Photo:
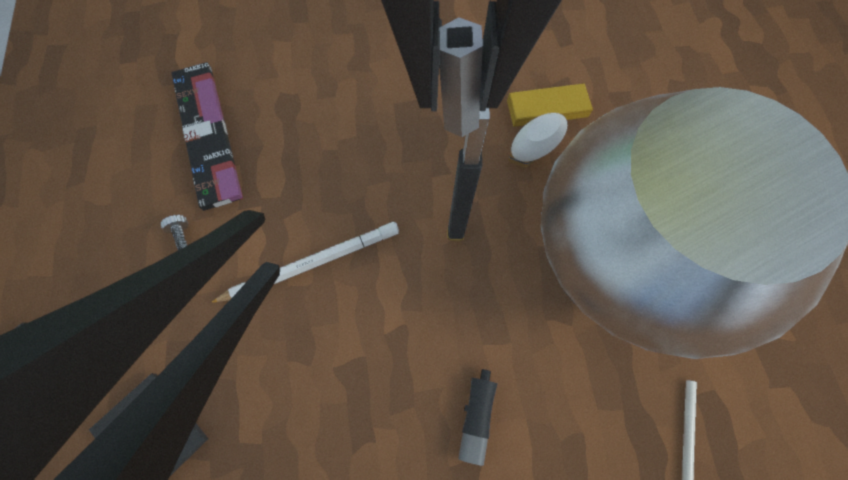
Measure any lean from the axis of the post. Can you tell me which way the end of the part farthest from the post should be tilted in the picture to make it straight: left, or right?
Right
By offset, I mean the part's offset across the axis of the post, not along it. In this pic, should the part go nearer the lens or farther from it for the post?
Farther
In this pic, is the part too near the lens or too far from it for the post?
Too near
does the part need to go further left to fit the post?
no
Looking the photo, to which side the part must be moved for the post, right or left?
Right
